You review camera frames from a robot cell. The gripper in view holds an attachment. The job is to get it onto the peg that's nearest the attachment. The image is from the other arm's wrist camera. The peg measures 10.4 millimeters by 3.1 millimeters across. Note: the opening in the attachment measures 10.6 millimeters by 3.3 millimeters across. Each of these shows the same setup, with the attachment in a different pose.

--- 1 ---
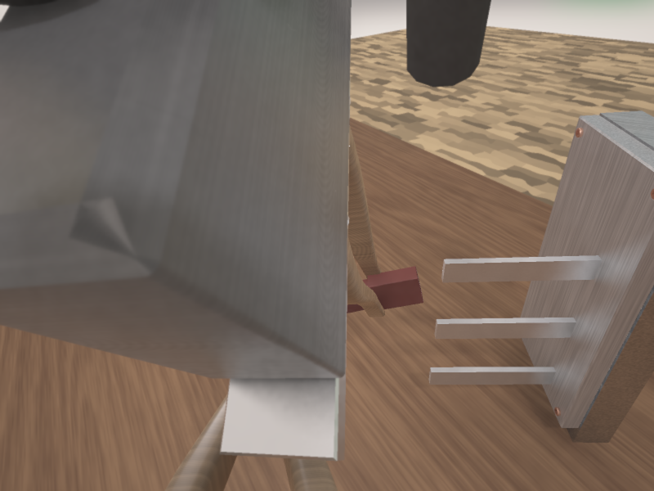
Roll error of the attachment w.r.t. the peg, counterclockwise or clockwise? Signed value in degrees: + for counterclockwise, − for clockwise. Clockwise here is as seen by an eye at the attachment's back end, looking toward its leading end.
-2
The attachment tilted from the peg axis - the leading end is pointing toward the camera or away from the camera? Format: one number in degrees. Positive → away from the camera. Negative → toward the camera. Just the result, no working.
-9
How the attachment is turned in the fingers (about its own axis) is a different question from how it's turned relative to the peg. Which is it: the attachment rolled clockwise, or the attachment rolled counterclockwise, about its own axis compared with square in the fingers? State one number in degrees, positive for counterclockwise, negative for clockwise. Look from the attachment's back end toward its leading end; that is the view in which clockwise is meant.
26
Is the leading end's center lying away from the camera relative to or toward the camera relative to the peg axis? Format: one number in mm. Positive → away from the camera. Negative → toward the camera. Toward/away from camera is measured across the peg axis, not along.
4.9
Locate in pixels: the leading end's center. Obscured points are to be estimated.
[419, 284]
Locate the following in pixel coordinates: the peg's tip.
[443, 271]

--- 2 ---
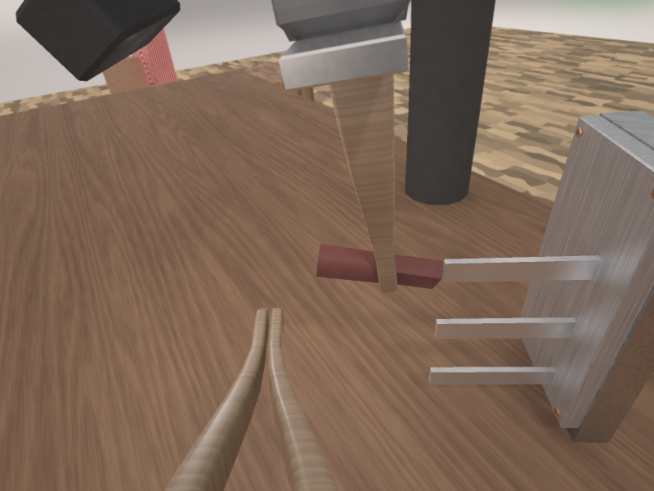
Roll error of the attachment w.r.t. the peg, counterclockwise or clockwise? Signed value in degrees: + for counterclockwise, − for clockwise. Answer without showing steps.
-32
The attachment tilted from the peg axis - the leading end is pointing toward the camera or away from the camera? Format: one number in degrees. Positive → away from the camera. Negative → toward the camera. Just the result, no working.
3
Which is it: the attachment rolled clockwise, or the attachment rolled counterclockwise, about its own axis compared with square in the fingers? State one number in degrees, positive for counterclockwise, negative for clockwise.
-32
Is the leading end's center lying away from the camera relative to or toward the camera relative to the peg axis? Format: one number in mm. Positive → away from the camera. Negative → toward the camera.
1.3
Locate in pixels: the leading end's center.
[437, 275]
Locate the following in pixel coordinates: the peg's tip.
[443, 271]

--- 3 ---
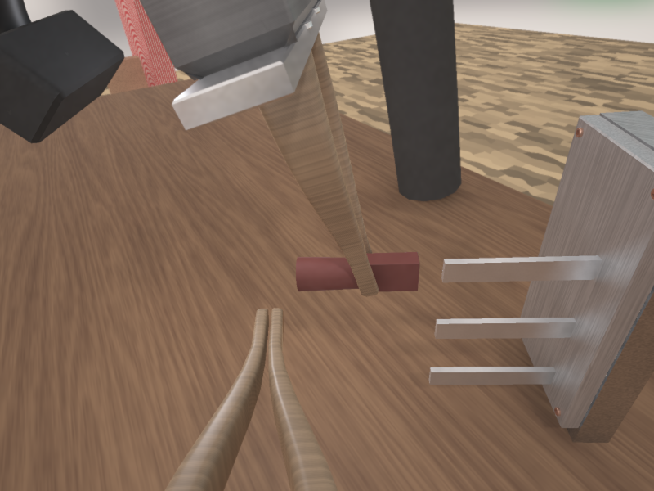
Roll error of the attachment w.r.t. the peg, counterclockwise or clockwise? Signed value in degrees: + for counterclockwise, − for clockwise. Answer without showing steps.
0
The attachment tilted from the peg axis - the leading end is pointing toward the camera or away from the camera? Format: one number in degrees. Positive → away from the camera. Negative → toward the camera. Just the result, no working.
0
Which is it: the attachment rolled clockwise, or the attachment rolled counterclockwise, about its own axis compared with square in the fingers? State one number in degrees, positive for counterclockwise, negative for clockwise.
0
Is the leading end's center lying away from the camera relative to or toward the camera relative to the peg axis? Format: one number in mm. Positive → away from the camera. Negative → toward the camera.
0.0
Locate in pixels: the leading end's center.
[417, 271]
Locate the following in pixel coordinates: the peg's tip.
[443, 271]

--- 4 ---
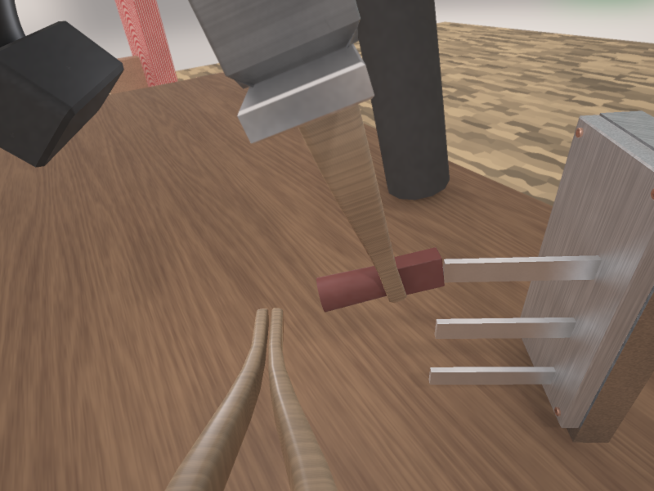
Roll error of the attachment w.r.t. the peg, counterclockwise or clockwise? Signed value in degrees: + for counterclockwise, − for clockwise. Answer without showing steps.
0
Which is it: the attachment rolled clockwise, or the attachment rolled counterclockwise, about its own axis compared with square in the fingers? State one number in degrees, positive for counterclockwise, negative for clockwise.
0
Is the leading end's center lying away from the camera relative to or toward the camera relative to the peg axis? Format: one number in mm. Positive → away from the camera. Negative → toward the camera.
-4.0
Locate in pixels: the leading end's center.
[440, 266]
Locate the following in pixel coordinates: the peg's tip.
[443, 271]

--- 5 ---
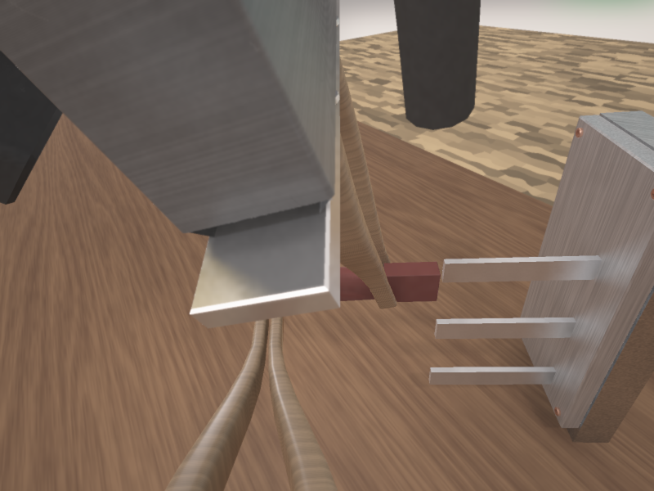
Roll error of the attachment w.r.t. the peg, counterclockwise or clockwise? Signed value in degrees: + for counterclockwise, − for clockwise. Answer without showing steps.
-4
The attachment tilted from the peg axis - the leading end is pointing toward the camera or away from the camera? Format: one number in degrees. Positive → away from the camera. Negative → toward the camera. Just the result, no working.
0
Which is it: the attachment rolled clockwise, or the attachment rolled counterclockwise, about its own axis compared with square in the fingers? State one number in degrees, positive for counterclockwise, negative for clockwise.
13
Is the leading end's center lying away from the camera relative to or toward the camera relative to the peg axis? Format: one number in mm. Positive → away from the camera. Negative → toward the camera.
-5.1
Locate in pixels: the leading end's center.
[437, 281]
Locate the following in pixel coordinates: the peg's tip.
[443, 271]

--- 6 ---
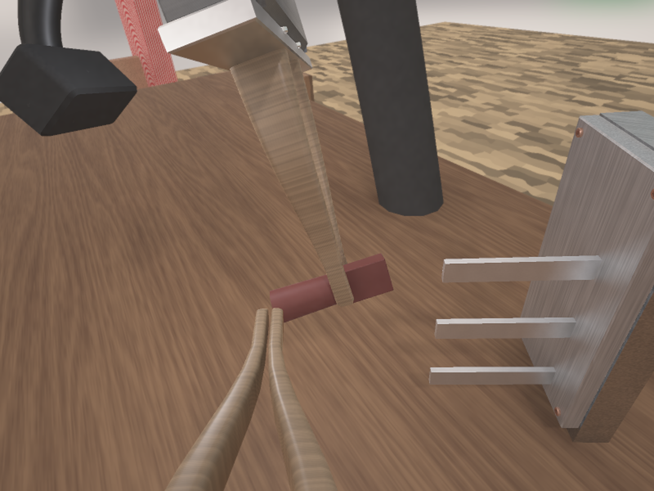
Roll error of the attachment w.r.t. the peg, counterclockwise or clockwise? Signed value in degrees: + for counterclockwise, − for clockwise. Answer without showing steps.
17
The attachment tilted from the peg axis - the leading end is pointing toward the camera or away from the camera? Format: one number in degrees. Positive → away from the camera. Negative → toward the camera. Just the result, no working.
2
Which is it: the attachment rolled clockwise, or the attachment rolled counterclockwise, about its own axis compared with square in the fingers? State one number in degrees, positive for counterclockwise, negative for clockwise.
-1
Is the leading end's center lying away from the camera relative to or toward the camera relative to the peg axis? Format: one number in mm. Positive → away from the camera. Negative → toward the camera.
2.5
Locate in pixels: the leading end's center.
[387, 271]
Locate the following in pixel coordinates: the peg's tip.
[443, 271]

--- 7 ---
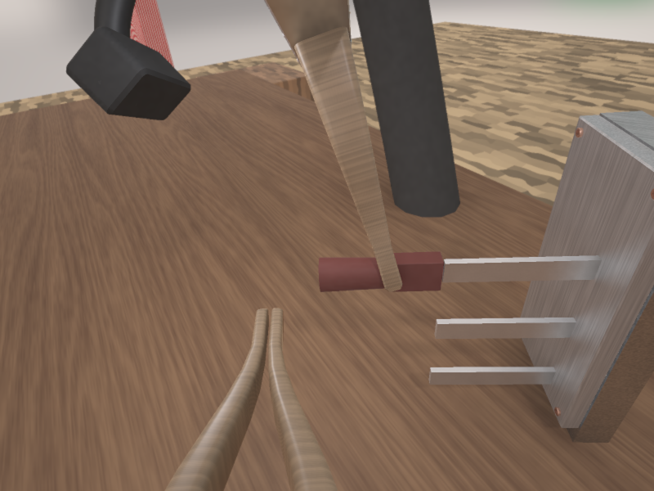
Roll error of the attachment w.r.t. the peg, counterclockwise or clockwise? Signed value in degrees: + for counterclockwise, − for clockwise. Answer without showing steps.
0
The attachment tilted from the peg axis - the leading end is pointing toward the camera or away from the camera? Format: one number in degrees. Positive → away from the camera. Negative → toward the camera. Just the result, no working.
0
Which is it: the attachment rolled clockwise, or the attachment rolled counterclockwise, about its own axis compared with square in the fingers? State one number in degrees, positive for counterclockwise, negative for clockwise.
-25
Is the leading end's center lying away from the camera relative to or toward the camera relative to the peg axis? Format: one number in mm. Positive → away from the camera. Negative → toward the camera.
0.0
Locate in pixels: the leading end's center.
[440, 271]
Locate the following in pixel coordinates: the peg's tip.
[443, 271]
